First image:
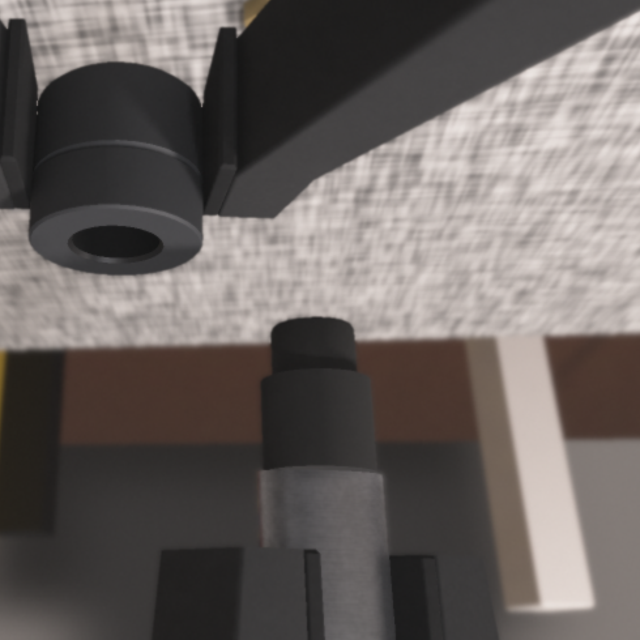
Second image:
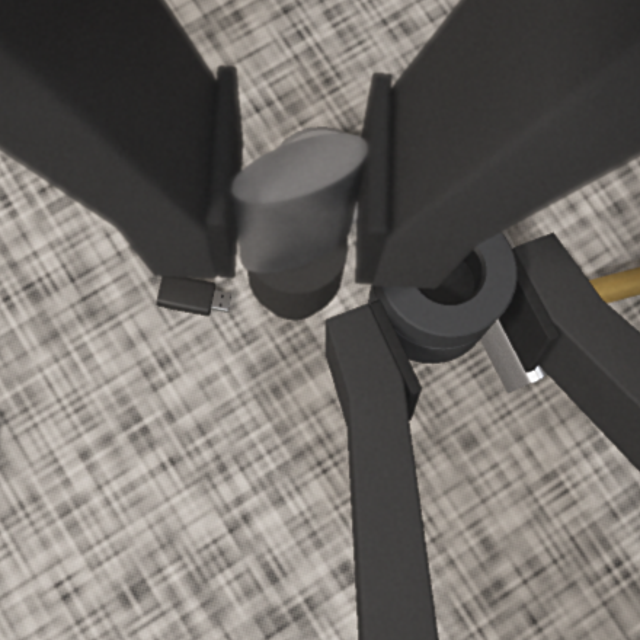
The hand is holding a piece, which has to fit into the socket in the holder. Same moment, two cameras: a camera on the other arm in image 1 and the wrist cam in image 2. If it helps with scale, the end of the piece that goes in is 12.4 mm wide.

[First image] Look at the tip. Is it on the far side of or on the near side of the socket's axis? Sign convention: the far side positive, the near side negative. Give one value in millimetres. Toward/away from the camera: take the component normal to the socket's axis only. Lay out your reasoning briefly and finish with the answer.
The first image: tip at [311, 328], socket at [115, 245]
The second image: tip at [294, 287], socket at [448, 269]
Let g be the gap along the axis, d the offset away from the first image's camera, and s the offset to the right in the first image
s ≈ 29.1 mm
In the first image it looks 11.4 mm out along the axis: 0.92 g + 0.39 d - 0.05 s = 11.4
In the second image it looks -22.0 mm across the axis (right is positive): -0.86 d - 0.52 s = -22.0
Solving: g = 10.6 mm, d = 8.0 mm
Final answer: +8.0

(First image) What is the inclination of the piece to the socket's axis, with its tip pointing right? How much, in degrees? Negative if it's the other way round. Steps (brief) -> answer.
Tip at [311, 328]
30 mm back along its center line: [322, 536]
If it were straight, that would be at [323, 536]
The difference has a component of 0.6 px left
At about 7.41 px/mm, that's 0.6 / 7.41 = 0.1 mm
Its back end leans asin(0.1 / 30) = 0° that way
Final answer: 0

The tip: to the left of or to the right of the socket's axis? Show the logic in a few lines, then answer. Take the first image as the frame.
Tip at [311, 328], socket at [115, 245]
Gap along the axis ≈ 10.7 mm
Pushed straight in, it lands at [308, 262]
Its miss has a component of 192.1 px right
Scale that way ≈ 6.6 px/mm
Offset = 192.1 / 6.6 = 29.1 mm
Final answer: Right
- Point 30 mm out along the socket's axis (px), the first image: [108, 447]
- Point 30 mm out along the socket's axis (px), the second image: [483, 205]
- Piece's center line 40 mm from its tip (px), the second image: [298, 192]
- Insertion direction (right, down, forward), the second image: [-0.01, 0.23, 0.97]
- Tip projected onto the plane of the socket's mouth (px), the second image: [293, 305]
